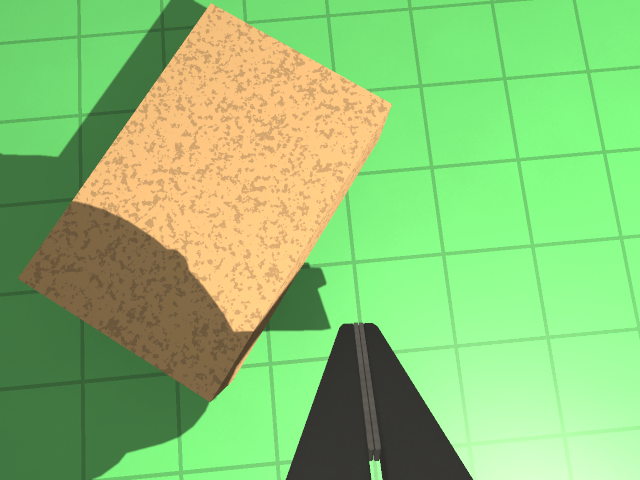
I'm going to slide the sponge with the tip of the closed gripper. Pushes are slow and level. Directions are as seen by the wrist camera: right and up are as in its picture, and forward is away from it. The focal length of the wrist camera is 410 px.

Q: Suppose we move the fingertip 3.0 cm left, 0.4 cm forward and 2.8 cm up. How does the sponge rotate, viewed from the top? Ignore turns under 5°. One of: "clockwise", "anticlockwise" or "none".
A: none

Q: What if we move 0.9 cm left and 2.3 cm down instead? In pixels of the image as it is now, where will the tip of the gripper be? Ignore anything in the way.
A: (325, 416)

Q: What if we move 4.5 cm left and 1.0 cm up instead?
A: (189, 290)

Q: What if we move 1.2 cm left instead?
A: (310, 328)

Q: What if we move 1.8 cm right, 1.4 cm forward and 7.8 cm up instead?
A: (412, 56)
